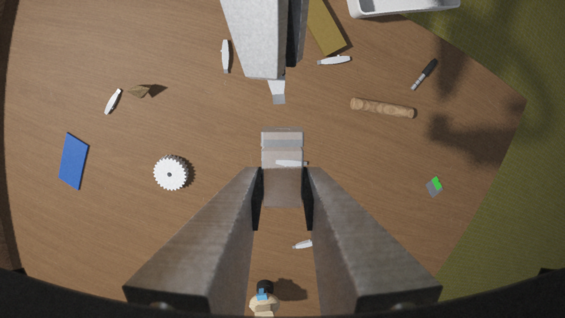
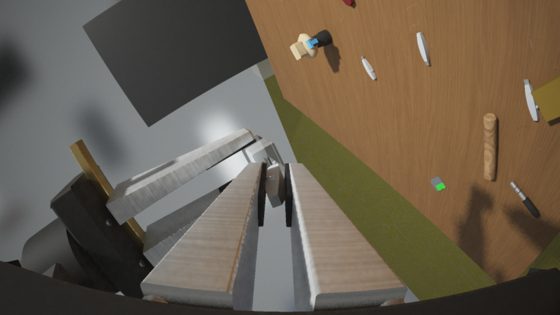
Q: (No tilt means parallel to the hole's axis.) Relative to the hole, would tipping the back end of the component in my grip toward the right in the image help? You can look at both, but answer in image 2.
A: Yes
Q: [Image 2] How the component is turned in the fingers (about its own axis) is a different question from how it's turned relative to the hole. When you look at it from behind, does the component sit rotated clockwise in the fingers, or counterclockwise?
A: counterclockwise
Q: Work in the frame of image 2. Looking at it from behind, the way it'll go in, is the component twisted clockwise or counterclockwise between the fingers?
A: counterclockwise
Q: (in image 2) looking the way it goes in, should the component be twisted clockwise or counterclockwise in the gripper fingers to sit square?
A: clockwise
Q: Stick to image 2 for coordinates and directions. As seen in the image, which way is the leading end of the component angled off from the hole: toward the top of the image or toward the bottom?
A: top
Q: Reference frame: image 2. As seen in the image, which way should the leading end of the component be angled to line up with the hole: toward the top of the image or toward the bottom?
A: bottom
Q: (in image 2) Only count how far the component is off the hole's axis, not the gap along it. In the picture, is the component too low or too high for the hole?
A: It's too high in the picture.
